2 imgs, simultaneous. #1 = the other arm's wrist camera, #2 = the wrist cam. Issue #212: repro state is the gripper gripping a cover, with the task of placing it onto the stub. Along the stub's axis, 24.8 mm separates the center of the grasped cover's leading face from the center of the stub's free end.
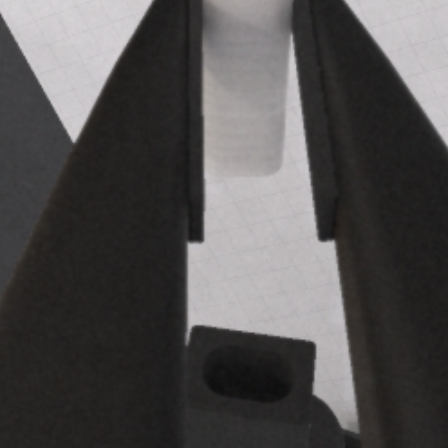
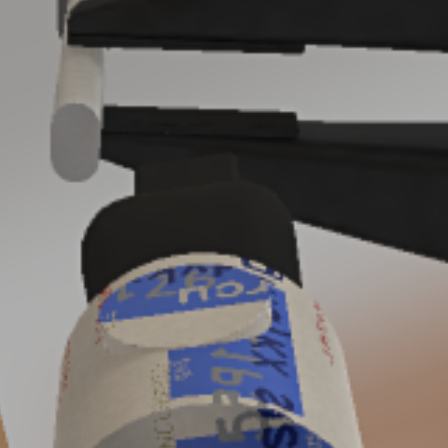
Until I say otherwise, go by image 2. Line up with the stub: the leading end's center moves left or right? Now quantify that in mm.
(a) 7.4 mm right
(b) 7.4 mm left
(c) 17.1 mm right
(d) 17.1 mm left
d
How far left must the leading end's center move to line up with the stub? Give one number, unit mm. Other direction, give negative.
17.1
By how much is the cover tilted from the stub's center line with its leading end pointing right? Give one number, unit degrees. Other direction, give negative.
0
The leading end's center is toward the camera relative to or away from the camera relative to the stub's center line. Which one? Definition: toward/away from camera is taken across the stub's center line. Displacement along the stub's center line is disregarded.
away
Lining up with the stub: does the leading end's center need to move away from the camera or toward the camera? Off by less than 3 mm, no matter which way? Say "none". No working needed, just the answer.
none
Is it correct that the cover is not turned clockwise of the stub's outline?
Yes
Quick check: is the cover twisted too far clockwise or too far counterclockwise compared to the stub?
counterclockwise
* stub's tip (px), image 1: (241, 158)
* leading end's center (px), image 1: (248, 373)
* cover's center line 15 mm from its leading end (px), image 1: (245, 436)
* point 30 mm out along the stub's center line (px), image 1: (236, 295)
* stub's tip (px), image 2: (75, 143)
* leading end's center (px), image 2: (194, 222)
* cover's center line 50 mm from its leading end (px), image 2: (205, 419)
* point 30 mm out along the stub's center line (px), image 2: (66, 230)
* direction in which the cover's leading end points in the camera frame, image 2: [-0.02, -0.49, 0.87]
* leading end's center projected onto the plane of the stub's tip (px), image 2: (190, 151)
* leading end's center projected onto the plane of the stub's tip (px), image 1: (253, 254)
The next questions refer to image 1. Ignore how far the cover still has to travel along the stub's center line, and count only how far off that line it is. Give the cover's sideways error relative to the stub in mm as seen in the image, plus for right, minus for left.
+2.2 mm
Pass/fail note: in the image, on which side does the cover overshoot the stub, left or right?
Right
